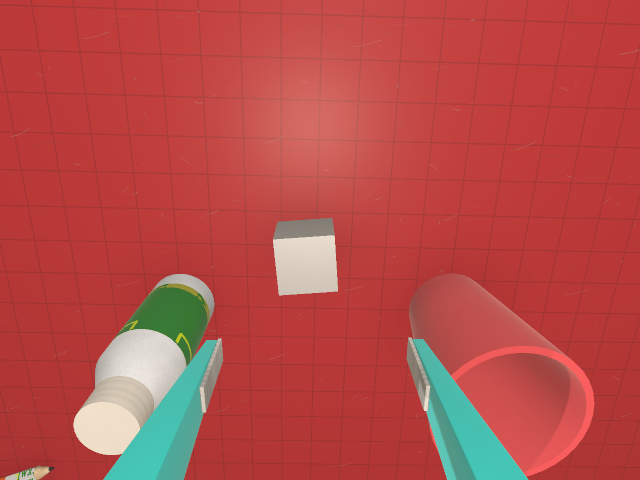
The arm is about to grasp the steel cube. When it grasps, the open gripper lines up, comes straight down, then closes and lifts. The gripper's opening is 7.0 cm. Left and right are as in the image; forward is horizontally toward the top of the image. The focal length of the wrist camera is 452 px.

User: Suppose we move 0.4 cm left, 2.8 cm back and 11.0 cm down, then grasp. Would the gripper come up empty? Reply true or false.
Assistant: true
